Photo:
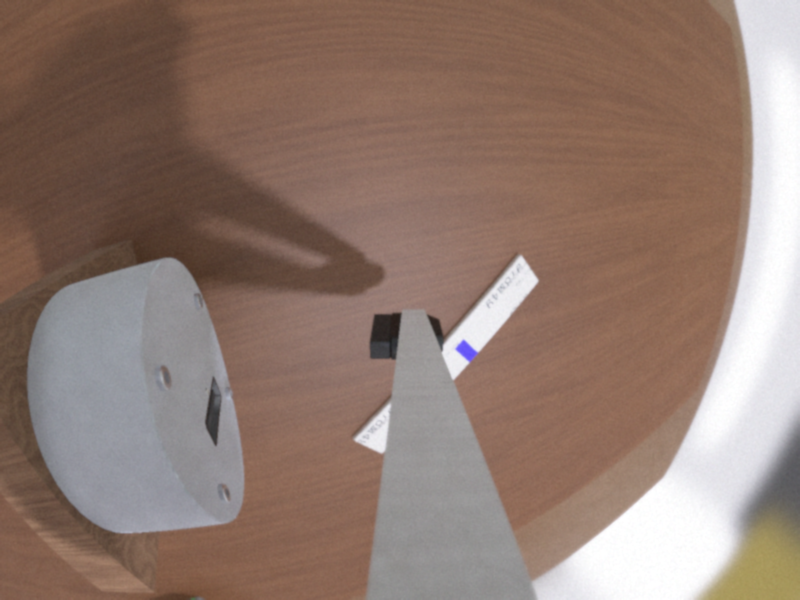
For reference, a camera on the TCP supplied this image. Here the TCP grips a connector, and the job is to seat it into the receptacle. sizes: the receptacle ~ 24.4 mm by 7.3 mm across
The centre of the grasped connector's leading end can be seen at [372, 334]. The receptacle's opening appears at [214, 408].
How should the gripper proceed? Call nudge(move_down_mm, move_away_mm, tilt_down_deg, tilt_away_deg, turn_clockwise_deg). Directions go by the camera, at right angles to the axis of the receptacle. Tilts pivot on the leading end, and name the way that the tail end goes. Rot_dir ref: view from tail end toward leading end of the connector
nudge(12.1, -18.9, -14, 16, 0)
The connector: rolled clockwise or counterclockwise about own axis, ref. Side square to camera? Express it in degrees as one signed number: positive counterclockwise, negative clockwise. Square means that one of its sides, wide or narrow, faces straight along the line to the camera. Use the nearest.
27.2
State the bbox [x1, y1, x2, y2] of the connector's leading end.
[369, 313, 374, 359]
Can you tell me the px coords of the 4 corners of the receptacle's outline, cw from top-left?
[213, 377], [220, 395], [215, 444], [205, 425]
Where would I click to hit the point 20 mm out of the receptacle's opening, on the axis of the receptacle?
[276, 395]
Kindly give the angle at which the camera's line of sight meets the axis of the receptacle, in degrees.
74.0 degrees
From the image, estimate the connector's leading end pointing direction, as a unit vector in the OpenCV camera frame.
[-1.00, 0.00, 0.00]
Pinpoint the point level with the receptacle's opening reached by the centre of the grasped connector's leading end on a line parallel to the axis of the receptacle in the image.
[219, 369]
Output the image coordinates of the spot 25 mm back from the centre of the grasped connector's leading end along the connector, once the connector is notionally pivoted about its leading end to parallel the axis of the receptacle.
[433, 319]
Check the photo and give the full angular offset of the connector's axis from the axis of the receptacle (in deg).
21.6 degrees
